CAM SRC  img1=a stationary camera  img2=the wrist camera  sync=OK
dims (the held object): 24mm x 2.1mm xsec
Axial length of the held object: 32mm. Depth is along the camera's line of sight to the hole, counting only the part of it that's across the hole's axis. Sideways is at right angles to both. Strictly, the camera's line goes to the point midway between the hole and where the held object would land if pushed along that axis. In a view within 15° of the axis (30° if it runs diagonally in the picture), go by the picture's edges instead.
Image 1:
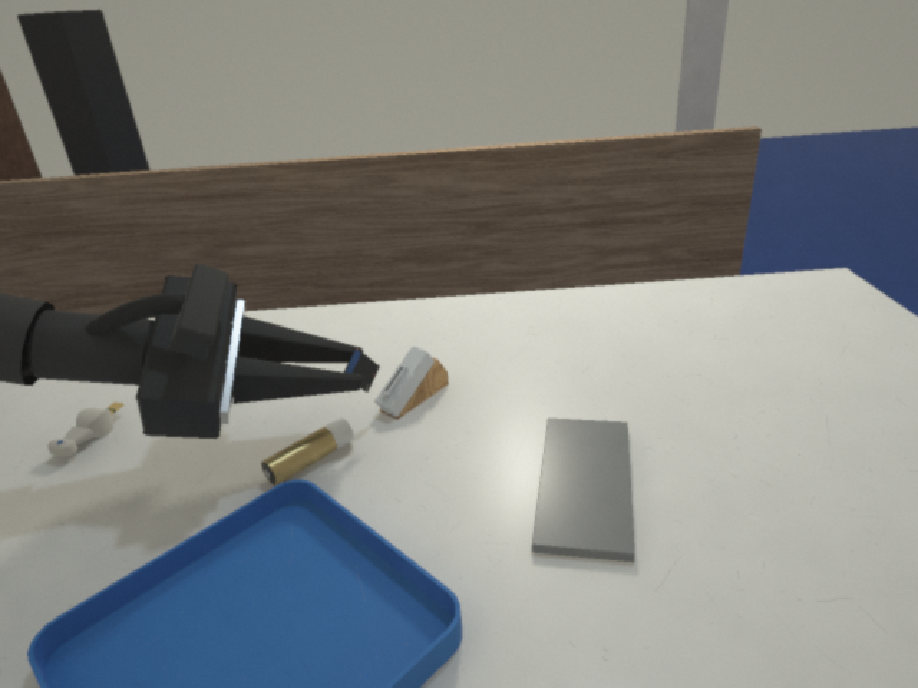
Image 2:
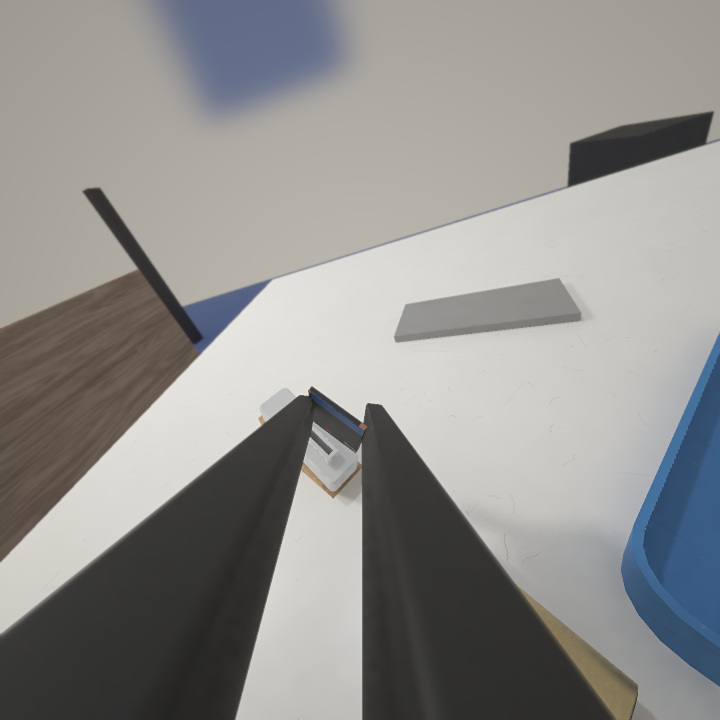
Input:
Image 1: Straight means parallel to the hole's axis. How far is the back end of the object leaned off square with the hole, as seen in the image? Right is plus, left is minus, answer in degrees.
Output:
-7°
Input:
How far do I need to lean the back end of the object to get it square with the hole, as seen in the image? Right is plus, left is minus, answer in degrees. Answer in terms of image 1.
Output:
7°
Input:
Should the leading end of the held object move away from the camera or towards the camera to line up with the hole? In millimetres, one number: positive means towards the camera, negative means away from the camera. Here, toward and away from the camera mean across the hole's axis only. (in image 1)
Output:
-6
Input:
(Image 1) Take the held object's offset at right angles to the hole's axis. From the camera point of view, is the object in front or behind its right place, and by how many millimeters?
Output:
In front, 6 mm
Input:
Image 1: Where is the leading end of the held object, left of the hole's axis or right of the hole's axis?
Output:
left
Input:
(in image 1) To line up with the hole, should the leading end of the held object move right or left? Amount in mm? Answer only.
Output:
right, 13 mm
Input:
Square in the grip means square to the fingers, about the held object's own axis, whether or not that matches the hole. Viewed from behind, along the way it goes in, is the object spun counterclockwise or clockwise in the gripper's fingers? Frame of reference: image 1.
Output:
clockwise
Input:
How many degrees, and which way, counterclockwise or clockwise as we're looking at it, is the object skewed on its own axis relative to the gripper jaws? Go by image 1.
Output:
31 degrees clockwise
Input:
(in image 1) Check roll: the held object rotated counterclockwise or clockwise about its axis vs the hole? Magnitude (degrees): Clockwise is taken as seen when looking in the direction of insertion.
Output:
counterclockwise, 8°
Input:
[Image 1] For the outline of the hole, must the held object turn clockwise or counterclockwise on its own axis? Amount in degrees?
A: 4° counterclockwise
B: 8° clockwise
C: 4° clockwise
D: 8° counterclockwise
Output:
B
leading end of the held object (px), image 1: (373, 379)
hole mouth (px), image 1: (393, 379)
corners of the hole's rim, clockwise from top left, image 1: (400, 366), (403, 367), (386, 391), (384, 390)
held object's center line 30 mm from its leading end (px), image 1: (351, 362)
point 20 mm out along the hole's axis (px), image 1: (382, 366)
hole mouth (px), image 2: (313, 435)
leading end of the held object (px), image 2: (334, 434)
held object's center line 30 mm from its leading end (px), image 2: (337, 409)
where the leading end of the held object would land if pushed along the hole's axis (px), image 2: (334, 452)
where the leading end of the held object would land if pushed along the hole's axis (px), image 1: (386, 392)
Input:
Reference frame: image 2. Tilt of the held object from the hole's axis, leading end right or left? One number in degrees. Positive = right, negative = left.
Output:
-1
